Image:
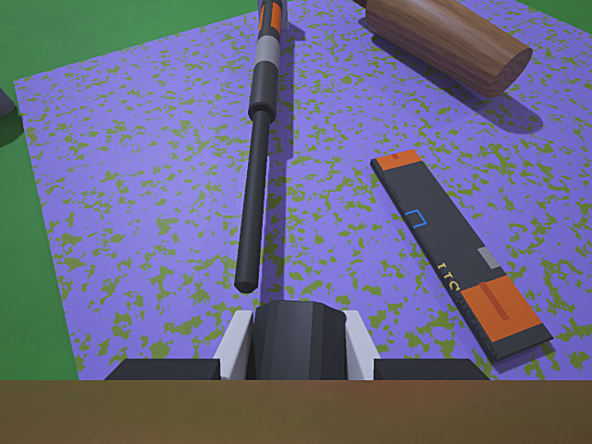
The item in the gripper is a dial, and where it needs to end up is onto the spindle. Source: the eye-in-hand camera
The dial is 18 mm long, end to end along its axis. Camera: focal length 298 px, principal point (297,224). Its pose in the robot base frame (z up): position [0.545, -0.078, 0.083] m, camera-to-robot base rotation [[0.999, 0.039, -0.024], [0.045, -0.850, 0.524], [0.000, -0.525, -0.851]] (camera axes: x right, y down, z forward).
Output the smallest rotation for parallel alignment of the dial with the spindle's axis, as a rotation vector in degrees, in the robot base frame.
[0, 0, 5]
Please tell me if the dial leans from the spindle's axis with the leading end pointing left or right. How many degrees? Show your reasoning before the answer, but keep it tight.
Leading end at (301,313)
10 mm back along its center line: (297,358)
If it were straight, that would be at (301,358)
The difference has a component of 3.9 px left
At about 4.51 px/mm, that's 3.9 / 4.51 = 0.9 mm
Its tail end leans asin(0.9 / 10) = 5° that way, so its leading end points right
Answer: Right, 5 deg
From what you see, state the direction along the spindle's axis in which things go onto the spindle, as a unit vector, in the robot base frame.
[-0.05, 1.00, 0.00]
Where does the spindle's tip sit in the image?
(245,291)
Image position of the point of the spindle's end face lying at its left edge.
(239,291)
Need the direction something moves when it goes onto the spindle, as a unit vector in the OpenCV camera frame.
[0.00, -0.85, 0.52]
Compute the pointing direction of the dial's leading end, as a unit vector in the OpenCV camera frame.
[0.09, -0.85, 0.52]
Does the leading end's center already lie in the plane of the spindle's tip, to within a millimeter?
No
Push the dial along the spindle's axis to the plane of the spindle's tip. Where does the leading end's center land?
(300,291)
